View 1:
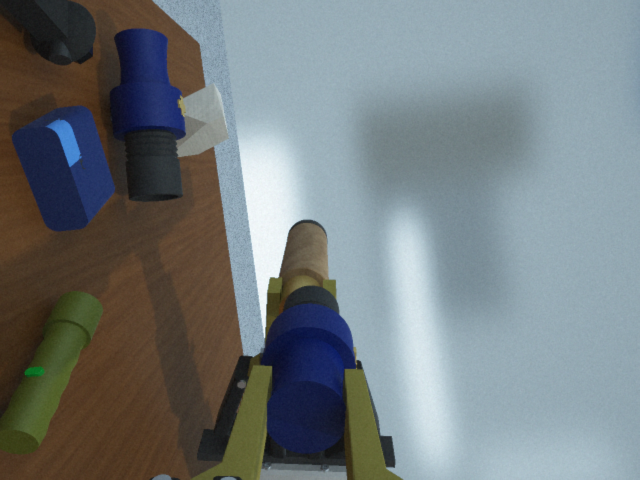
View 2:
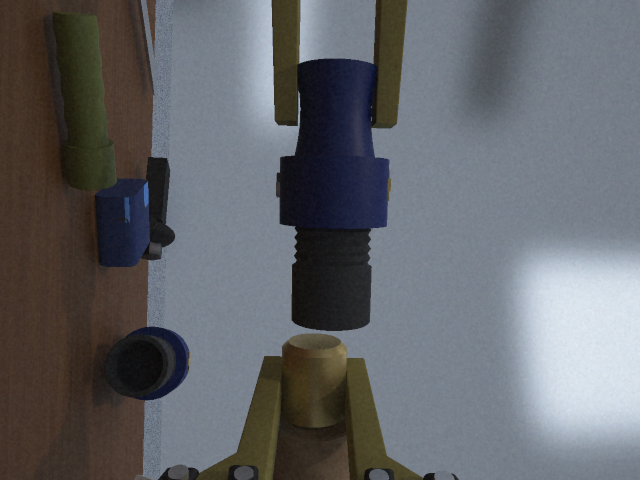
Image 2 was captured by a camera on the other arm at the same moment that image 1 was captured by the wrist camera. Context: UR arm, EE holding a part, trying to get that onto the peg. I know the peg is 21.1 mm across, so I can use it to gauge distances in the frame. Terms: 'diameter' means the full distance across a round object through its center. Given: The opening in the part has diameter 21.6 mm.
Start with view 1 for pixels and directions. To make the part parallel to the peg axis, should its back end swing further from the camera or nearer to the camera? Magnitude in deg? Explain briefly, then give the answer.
Leading end at [311, 311]
50 mm back along its center line: [308, 366]
If it were straight, that would be at [308, 367]
The difference has a component of 0.9 px nearer to the camera
At about 2.42 px/mm, that's 0.9 / 2.42 = 0.4 mm
Its back end leans asin(0.4 / 50) = 0° that way
Answer: 0 degrees
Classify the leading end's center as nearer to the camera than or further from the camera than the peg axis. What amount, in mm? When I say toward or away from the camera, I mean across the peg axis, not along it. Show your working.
View 1: leading end at [311, 311], peg at [300, 313]
View 2: leading end at [330, 320], peg at [314, 341]
Let g be the gap along the axis, d the offset away from view 1's camera, and s the offset to the right in view 1
s ≈ 5.0 mm
In view 1 it looks -1.4 mm out along the axis: 0.42 g + 0.91 d - 0.02 s = -1.4
In view 2 it looks 6.9 mm out along the axis: 0.95 g - 0.3 d - 0.01 s = 6.9
Solving: g = 6.0 mm, d = -4.2 mm
Answer: Nearer, 4.2 mm
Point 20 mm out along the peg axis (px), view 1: [298, 332]
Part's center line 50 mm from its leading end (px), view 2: [334, 167]
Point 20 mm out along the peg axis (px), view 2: [316, 280]
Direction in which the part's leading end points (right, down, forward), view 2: [-0.02, 0.99, 0.10]
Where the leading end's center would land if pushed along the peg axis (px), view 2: [330, 337]
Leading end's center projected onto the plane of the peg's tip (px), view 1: [311, 306]
